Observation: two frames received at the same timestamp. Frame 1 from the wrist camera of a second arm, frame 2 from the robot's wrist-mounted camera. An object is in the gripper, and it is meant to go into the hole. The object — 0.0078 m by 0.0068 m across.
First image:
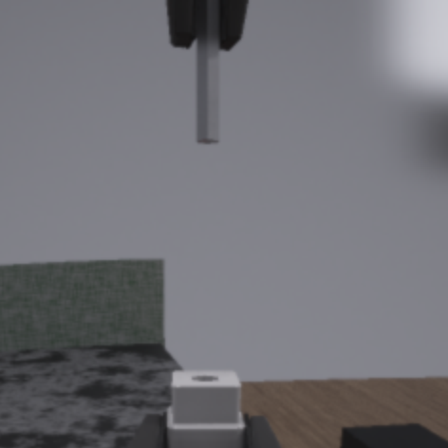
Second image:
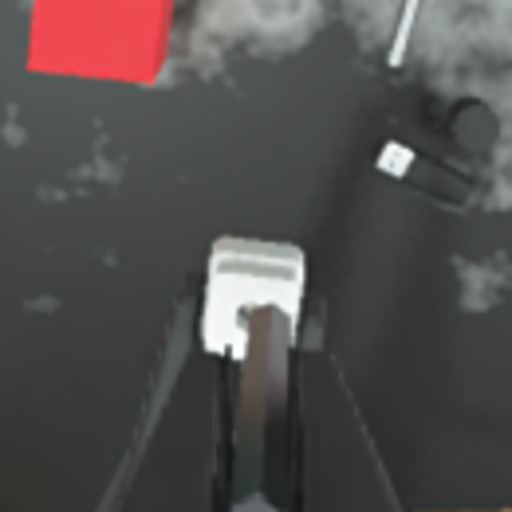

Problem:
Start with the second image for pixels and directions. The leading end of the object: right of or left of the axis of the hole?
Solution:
Right
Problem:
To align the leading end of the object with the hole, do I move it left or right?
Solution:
Left
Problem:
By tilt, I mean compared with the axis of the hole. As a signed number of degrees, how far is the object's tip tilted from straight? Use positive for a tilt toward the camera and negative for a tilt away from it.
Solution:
+2°
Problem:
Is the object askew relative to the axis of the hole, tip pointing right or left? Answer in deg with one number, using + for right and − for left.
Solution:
1
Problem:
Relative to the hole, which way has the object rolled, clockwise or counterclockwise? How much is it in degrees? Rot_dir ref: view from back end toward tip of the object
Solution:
Unclear from this view: somewhere between 6 deg clockwise and 22 deg counterclockwise. A closer look or another angle would help.
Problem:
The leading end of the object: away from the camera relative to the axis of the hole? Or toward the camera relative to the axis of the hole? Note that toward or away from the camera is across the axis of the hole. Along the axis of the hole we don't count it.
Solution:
Toward
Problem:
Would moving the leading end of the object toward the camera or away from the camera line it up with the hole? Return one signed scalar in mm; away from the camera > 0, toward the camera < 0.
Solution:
24
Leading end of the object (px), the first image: [207, 142]
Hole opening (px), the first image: [205, 378]
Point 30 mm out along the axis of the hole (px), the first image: [206, 270]
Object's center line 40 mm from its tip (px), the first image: [207, 22]
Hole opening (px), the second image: [251, 318]
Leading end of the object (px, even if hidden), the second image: [268, 321]
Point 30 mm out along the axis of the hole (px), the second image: [248, 368]
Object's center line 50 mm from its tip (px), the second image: [258, 466]
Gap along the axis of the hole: 69 mm
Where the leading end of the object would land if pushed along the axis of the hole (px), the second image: [270, 213]
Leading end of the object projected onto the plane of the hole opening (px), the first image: [205, 361]
